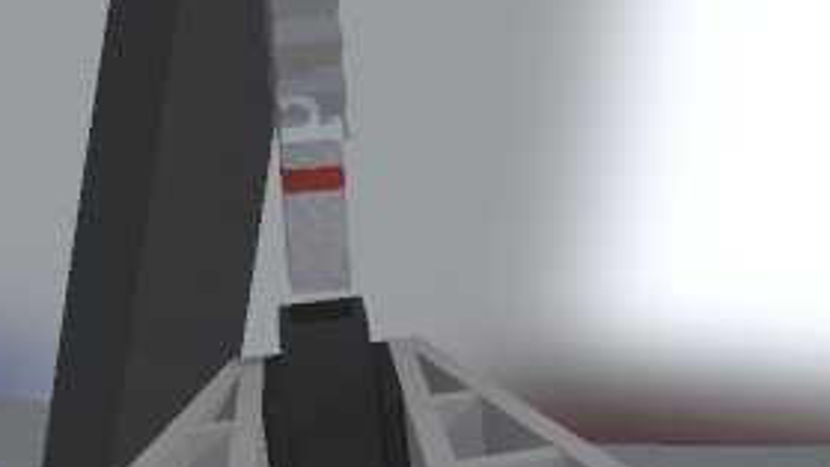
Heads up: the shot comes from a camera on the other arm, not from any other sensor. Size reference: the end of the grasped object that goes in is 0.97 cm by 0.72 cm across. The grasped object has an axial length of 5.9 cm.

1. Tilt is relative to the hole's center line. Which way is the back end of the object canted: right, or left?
It's canted right.
